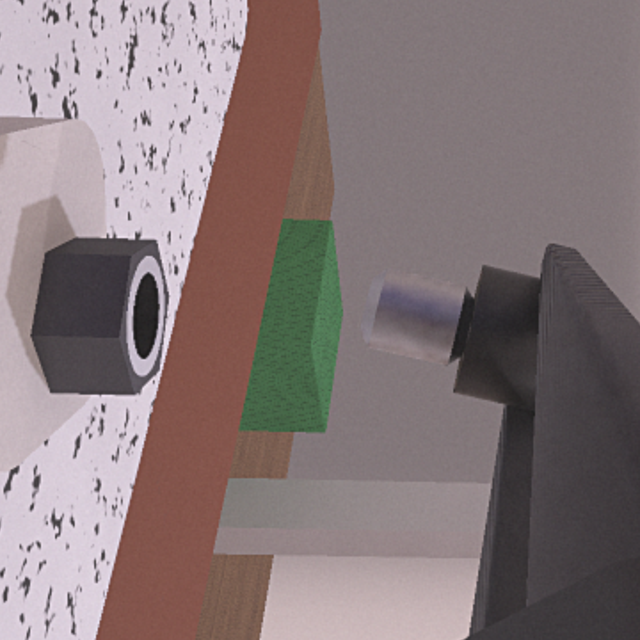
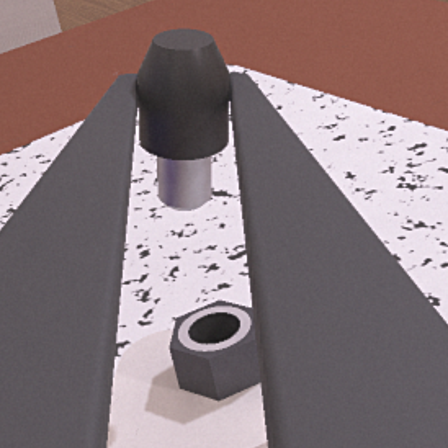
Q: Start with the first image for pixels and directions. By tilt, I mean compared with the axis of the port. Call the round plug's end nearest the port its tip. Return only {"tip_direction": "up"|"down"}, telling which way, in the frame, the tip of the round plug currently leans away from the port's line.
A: {"tip_direction": "up"}

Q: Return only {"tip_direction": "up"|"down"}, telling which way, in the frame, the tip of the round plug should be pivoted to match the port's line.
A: {"tip_direction": "down"}

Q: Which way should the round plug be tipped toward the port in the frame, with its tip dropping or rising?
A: dropping

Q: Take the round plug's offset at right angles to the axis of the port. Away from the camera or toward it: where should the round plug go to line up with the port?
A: Toward it

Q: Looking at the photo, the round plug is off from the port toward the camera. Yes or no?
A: No

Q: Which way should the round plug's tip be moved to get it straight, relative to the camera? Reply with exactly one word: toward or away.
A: away

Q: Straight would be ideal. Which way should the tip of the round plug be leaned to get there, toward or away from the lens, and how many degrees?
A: Away from the lens, 2°

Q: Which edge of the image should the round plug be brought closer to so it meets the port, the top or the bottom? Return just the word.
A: bottom

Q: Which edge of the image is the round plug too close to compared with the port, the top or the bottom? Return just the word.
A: top

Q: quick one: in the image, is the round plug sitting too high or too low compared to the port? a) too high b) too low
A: a
